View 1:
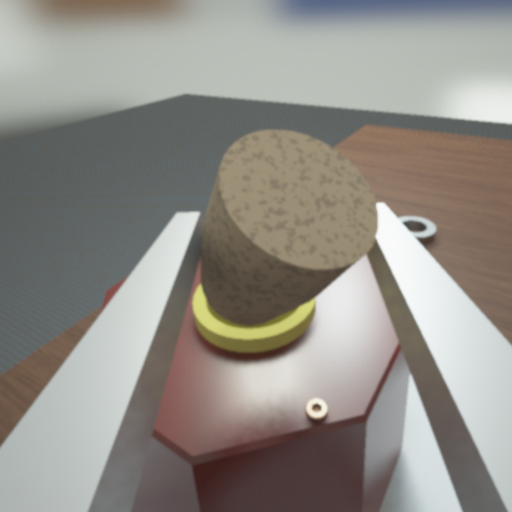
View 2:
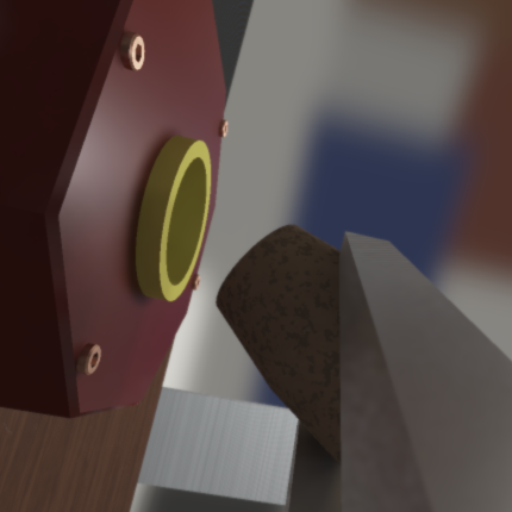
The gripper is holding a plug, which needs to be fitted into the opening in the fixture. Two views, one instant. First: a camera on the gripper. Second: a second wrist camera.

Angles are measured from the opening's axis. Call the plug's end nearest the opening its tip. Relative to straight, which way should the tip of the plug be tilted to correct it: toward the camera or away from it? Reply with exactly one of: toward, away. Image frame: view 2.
toward
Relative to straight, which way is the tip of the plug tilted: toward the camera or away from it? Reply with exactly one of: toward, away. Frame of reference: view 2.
away
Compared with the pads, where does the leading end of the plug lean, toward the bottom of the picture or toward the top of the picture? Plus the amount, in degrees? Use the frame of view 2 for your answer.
22 degrees up
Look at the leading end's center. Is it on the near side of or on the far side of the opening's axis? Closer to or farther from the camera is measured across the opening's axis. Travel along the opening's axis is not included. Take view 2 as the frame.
near side
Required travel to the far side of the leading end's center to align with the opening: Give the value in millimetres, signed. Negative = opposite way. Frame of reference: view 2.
20.5
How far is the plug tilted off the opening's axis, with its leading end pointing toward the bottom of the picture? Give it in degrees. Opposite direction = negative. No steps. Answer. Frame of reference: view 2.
-29
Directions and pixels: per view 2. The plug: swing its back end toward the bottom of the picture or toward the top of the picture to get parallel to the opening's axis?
up
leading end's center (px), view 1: [245, 280]
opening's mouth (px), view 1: [255, 293]
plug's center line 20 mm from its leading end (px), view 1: [270, 241]
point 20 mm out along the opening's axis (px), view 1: [250, 241]
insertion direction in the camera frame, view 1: [0.03, 0.93, 0.37]
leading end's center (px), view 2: [260, 268]
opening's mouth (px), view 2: [188, 222]
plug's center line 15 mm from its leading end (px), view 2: [310, 315]
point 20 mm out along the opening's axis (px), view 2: [267, 239]
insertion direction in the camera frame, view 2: [-0.97, -0.21, -0.12]
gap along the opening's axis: 21.2 mm
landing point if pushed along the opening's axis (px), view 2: [158, 246]
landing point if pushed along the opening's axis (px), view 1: [251, 342]
